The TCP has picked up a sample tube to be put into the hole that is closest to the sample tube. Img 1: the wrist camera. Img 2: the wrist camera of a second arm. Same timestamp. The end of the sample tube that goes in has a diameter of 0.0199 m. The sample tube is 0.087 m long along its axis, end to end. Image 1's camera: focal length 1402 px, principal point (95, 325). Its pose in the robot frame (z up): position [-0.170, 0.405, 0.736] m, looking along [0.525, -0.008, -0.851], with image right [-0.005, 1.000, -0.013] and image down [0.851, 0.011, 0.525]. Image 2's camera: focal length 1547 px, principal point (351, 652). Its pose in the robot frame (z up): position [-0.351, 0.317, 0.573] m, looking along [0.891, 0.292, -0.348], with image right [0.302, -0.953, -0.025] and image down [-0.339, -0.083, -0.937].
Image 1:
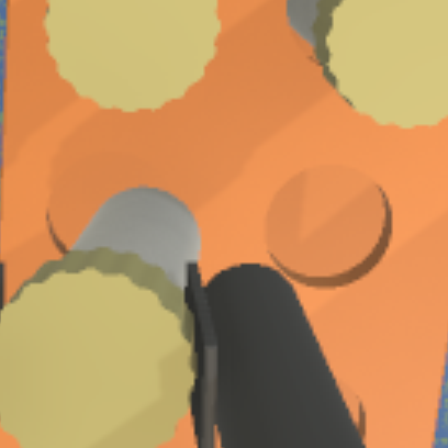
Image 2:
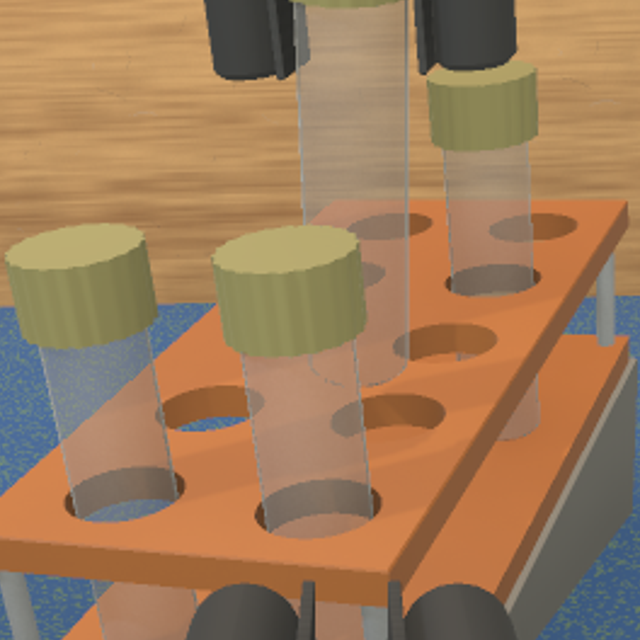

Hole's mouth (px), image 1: (110, 214)
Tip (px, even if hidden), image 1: (144, 241)
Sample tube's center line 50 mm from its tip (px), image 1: (118, 303)
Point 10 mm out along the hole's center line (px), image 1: (111, 228)
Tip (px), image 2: (358, 365)
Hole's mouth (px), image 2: (387, 417)
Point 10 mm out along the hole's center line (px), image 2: (383, 371)
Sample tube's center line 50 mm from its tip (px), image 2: (353, 119)
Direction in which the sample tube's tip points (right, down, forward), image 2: [0.02, 0.77, 0.63]
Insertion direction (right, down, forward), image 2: [0.10, 0.84, 0.53]
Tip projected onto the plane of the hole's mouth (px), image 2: (363, 411)
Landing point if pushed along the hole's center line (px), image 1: (142, 227)
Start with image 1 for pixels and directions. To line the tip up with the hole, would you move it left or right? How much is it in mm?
Left, 5.8 mm
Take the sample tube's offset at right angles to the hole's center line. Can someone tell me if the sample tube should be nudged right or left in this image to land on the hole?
It should be nudged left.
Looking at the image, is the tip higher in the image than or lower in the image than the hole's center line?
Lower
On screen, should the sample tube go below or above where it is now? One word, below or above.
above
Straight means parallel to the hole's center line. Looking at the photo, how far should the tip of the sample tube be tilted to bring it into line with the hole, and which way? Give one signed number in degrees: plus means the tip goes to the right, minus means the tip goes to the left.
-6°
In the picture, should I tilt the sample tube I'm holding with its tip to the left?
Yes
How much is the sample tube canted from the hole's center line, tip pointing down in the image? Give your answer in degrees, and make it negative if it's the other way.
5
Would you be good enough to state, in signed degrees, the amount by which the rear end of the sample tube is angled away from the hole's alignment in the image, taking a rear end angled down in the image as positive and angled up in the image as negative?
-5°
